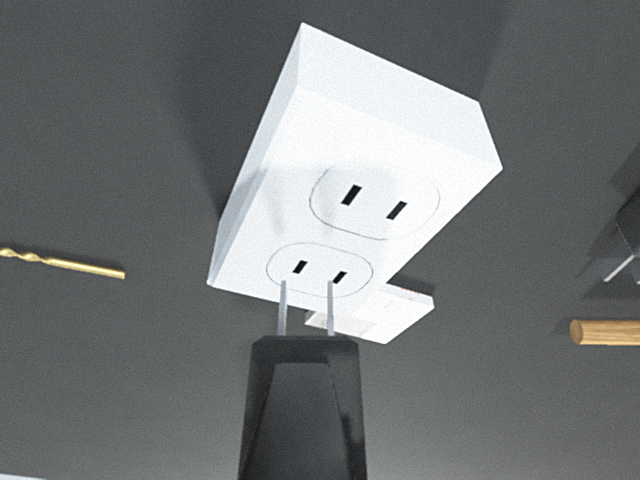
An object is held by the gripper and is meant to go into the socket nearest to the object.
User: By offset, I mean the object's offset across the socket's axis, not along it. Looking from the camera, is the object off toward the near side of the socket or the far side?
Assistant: Near side
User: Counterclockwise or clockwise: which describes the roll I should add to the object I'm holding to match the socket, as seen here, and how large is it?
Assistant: Clockwise, 24°.
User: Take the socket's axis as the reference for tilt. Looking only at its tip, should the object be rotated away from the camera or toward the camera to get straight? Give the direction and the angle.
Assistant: Toward the camera, 3°
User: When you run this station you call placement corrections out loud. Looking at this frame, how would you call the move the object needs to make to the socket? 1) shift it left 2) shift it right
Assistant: 2
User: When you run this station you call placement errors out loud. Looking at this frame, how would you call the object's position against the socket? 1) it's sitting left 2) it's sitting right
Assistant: 1
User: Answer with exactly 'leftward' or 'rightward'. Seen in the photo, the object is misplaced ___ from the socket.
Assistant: leftward
